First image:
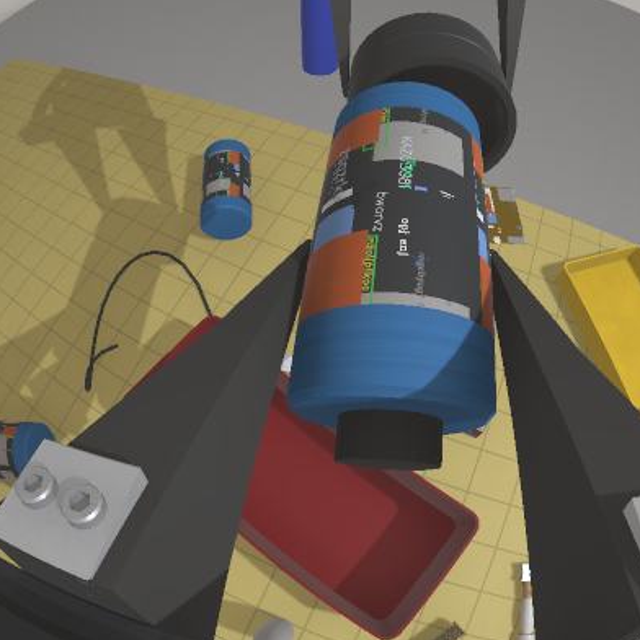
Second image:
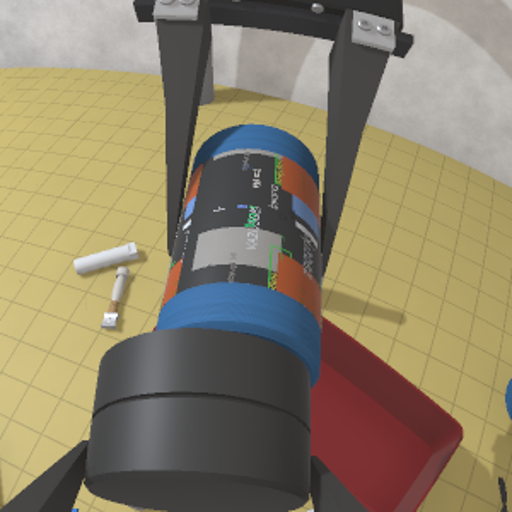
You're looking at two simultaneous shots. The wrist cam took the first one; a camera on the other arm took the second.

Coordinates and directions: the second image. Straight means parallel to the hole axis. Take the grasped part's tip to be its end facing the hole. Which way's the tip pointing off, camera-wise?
Toward the camera.

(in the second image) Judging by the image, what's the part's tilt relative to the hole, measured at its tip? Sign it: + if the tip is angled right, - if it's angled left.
-4°
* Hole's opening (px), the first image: (431, 131)
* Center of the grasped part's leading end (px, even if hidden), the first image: (407, 136)
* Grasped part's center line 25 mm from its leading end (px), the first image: (404, 186)
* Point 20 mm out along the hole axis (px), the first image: (435, 166)
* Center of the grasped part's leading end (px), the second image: (234, 374)
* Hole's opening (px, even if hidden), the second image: (204, 380)
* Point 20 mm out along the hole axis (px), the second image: (207, 325)
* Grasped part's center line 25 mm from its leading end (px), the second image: (241, 311)
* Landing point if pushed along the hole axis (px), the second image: (234, 382)
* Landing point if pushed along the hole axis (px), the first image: (406, 131)

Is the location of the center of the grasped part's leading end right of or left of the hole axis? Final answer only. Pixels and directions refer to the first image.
Left

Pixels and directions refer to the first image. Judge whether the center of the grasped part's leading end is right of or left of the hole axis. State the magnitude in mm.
9.5 mm left
